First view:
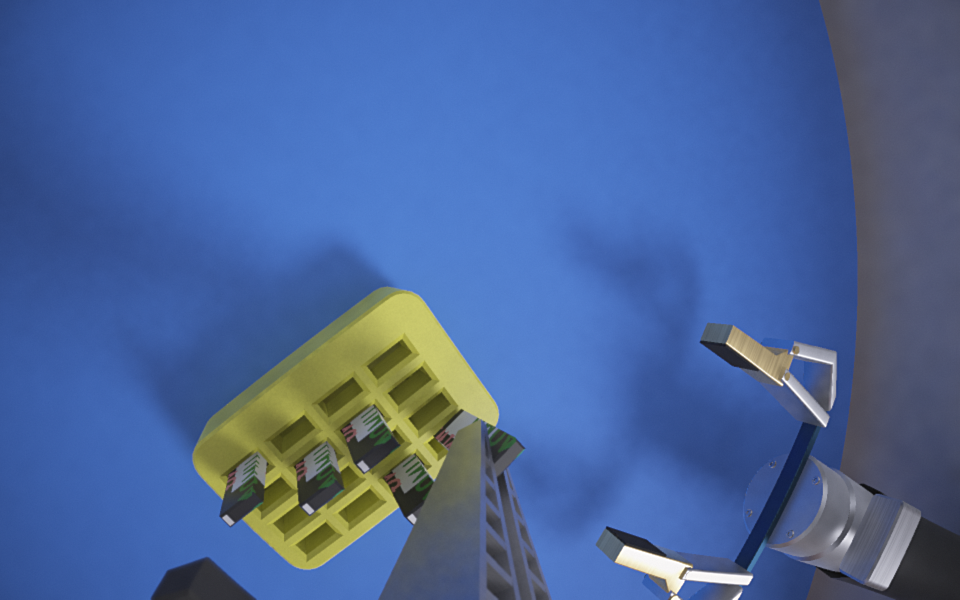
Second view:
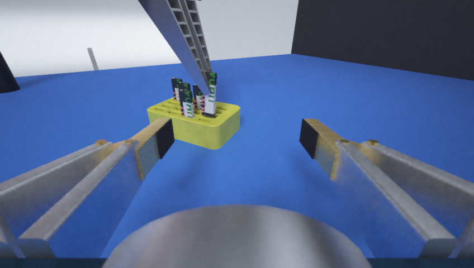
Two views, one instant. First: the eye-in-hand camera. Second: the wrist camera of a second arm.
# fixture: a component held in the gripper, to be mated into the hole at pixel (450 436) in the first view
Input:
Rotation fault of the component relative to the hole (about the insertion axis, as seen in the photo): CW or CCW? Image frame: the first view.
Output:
CCW

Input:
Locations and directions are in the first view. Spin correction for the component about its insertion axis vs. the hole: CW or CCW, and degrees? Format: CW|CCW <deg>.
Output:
CW 4

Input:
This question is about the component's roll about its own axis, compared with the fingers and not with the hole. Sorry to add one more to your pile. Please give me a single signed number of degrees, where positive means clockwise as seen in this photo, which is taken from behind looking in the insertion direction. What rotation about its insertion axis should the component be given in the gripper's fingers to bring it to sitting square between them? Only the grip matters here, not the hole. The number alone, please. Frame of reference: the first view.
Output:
5

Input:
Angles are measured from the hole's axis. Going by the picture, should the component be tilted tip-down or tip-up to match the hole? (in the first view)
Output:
tip-up

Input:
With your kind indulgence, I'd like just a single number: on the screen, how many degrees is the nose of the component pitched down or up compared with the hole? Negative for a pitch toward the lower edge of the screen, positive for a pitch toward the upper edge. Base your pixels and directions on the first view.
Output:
-6°

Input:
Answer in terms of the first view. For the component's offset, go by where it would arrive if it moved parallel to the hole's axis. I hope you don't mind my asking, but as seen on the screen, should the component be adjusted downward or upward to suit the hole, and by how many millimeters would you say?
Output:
Downward, 5.7 mm

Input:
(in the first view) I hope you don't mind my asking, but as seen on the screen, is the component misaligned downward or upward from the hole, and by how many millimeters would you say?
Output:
Upward, 5.7 mm
